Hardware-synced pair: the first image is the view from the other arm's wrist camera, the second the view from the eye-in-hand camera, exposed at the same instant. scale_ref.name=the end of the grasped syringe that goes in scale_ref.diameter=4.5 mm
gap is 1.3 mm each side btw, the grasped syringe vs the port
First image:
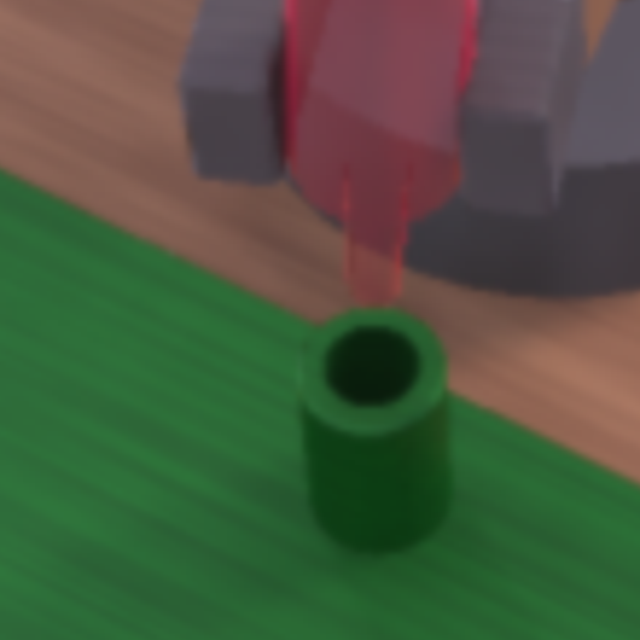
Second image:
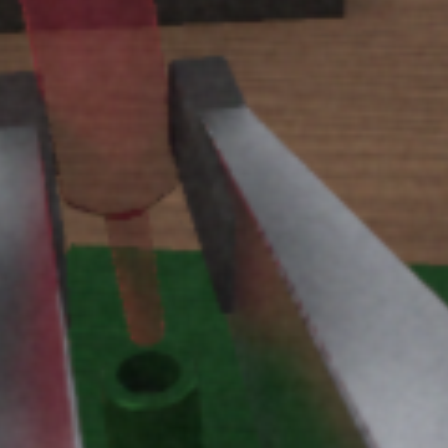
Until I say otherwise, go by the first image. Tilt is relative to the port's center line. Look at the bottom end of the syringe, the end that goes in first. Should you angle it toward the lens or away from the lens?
toward
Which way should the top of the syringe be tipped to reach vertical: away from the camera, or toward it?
away
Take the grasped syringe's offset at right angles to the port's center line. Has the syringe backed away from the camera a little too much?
Yes
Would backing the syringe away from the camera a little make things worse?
Yes
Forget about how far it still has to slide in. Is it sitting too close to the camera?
No
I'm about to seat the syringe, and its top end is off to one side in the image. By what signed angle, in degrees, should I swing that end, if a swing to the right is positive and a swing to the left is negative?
-3°
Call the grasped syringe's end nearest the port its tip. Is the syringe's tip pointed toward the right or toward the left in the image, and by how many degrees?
Toward the left, 3°
